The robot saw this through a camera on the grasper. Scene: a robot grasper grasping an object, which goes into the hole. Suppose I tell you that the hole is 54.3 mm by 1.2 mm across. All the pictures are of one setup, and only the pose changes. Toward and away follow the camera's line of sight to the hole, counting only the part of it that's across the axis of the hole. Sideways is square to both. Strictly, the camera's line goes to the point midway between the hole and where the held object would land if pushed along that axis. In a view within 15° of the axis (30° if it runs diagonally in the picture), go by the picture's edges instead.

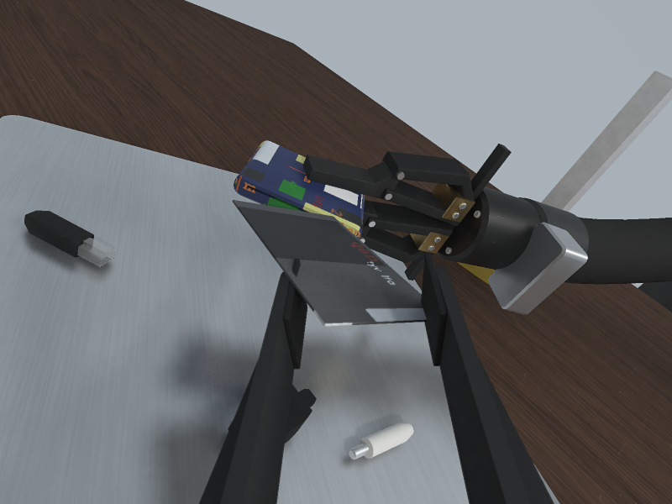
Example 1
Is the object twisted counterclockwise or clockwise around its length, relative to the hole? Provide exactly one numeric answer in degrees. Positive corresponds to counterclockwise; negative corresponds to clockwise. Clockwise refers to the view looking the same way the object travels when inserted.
0.4

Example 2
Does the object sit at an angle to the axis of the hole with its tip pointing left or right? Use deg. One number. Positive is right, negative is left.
-31.4

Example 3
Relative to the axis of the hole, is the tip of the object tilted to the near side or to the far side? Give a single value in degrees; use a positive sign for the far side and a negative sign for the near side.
15.3

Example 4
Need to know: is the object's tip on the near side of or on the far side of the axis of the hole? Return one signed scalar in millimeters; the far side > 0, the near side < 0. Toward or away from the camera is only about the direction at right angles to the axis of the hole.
-6.6

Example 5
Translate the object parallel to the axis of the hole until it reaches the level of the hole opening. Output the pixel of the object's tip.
(293, 194)

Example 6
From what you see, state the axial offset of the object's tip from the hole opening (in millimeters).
15.9

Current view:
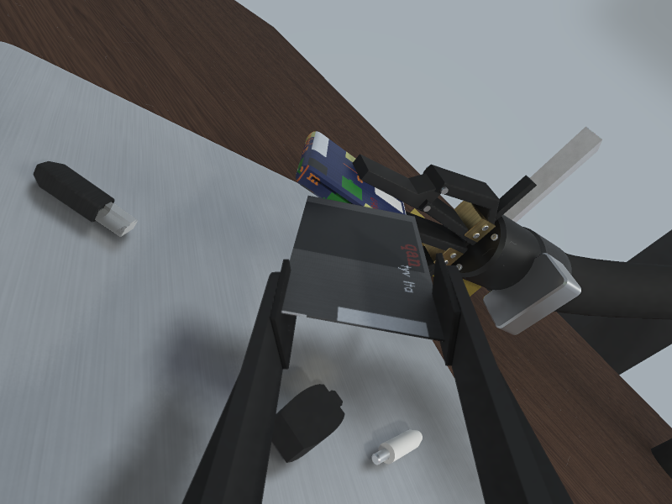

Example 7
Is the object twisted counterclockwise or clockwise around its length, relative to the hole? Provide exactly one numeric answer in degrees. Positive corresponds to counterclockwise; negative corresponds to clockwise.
25.5

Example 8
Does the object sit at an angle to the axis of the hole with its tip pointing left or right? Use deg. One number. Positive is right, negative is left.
0.8

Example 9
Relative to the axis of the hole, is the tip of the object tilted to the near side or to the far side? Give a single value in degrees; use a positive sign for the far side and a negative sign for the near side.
3.0

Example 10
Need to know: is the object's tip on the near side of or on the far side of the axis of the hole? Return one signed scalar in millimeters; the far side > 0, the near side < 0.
-2.9

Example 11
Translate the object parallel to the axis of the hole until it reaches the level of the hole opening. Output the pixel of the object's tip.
(361, 202)

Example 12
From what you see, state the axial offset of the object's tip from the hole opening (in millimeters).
4.8

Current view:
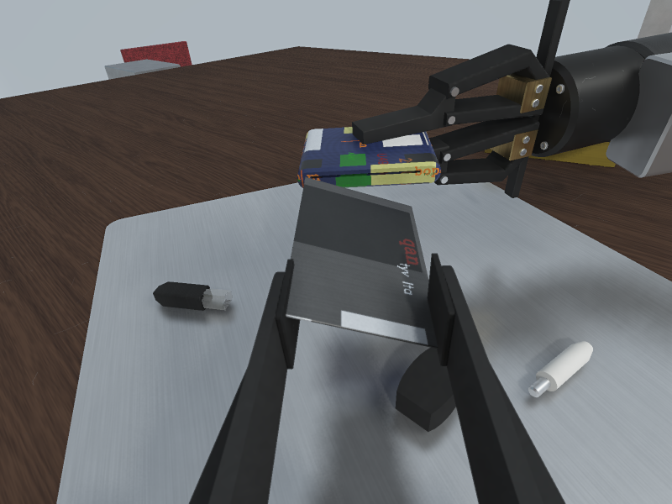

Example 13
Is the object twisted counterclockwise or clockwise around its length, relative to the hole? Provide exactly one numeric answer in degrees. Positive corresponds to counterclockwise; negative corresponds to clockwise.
-20.7

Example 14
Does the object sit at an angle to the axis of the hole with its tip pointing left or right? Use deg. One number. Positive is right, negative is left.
0.0

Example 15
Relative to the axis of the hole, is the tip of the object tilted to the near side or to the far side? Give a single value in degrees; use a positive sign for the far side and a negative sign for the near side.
0.0

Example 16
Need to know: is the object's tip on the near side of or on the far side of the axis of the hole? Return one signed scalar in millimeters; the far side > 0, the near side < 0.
4.0

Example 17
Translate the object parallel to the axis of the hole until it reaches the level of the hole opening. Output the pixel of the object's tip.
(359, 182)

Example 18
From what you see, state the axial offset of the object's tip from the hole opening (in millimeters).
10.4

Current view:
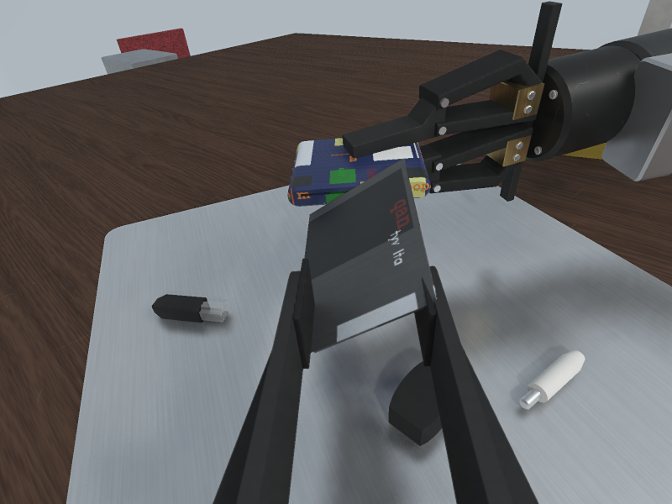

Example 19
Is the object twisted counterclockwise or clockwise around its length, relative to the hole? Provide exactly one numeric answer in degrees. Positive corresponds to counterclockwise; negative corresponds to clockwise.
30.1

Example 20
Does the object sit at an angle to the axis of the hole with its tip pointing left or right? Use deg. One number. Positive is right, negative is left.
0.0

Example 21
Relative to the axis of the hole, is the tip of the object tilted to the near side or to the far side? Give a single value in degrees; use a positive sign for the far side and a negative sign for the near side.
0.0

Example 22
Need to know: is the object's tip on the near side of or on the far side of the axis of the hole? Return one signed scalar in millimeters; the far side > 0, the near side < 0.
-4.7

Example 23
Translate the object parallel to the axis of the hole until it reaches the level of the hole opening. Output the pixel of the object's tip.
(354, 183)

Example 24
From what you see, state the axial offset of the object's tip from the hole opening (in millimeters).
4.8

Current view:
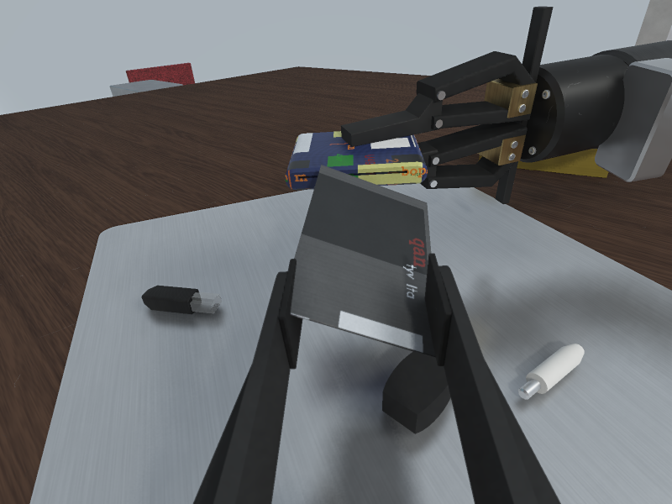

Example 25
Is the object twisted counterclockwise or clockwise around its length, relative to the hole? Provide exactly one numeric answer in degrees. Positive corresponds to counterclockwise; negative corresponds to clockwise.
-23.1

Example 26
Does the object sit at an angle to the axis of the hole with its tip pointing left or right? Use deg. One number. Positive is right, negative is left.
6.0

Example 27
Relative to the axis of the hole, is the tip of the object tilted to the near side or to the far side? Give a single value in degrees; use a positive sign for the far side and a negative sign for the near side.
-6.3

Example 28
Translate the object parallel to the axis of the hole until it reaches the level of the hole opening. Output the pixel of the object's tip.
(373, 174)

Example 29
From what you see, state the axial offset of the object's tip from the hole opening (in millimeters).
11.6

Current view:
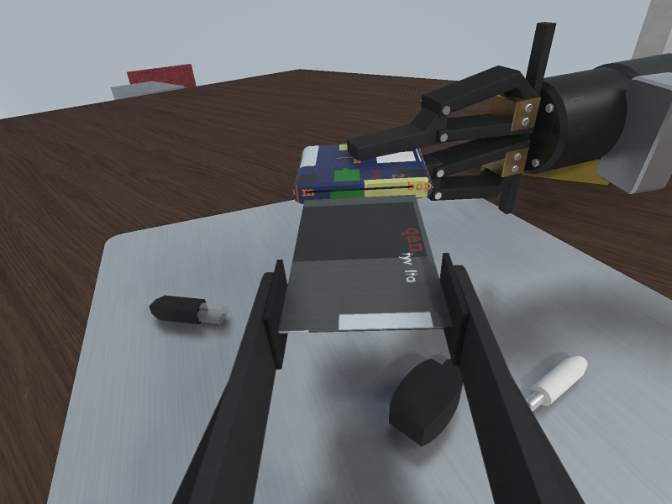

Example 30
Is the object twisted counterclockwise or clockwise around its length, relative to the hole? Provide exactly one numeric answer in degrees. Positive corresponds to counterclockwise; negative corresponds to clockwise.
0.0

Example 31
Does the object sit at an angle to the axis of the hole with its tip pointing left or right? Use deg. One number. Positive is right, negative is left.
0.0

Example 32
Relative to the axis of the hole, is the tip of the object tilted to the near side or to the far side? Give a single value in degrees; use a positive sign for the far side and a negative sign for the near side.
0.0

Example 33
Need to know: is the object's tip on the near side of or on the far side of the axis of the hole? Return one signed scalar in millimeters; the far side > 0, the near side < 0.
0.0

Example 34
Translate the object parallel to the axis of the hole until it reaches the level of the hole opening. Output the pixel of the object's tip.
(359, 189)

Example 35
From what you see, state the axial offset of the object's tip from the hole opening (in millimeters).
9.1

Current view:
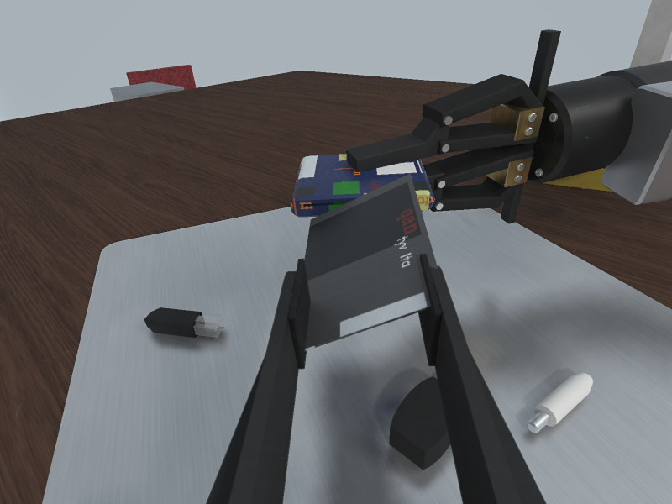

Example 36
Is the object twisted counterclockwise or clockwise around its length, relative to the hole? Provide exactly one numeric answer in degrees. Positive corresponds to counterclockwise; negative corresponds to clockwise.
24.5

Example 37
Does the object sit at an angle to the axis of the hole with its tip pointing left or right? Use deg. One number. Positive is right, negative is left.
0.0

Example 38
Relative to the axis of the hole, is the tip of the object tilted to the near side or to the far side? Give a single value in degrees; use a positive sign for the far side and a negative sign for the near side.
0.0

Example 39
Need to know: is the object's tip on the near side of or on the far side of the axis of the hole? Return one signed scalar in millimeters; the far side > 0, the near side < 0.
-2.8

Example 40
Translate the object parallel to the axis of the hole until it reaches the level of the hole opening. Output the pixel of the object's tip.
(358, 197)

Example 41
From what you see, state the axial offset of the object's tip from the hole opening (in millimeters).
0.5

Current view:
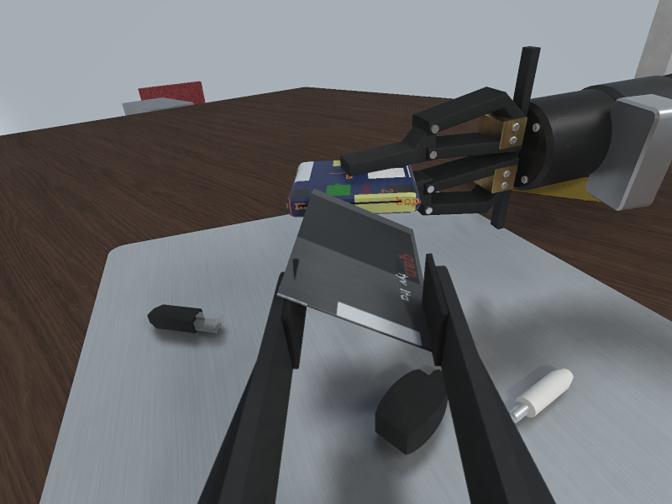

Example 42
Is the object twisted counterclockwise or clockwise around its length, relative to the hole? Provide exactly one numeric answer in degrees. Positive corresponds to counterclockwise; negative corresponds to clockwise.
-26.1

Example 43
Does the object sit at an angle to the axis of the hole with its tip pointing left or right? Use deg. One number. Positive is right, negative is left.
1.6

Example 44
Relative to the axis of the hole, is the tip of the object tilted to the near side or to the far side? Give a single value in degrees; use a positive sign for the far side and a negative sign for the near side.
3.6

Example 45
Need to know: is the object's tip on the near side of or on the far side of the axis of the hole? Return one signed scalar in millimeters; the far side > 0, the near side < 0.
-2.6

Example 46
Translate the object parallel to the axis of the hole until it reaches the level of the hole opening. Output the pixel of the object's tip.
(363, 199)

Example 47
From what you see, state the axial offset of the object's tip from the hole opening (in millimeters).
11.9
